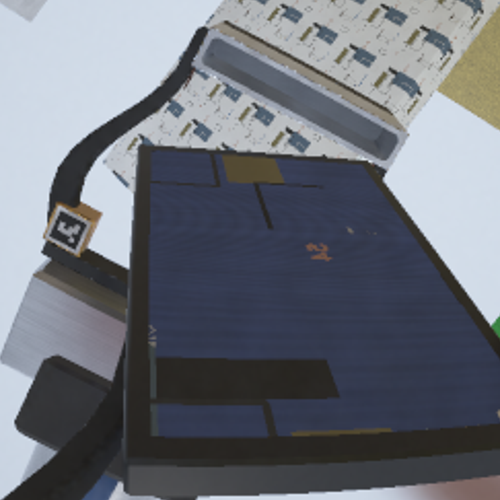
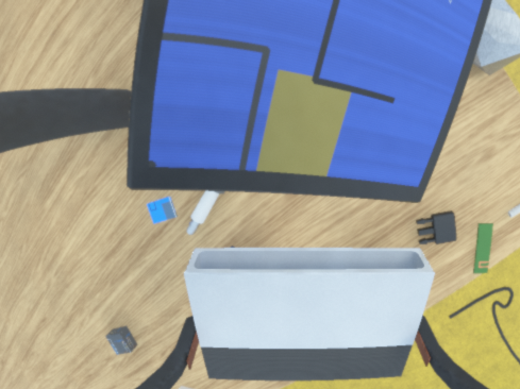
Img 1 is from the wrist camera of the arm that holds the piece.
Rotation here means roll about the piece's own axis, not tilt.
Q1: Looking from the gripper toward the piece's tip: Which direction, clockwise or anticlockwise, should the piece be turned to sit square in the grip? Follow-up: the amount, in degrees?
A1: 10° anticlockwise

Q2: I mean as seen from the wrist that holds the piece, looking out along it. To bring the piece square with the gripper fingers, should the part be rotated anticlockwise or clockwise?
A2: anticlockwise

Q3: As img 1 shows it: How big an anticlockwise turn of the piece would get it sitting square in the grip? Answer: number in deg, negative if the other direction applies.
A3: 10

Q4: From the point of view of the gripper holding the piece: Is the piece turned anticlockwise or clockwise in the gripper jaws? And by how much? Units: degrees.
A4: 10° clockwise
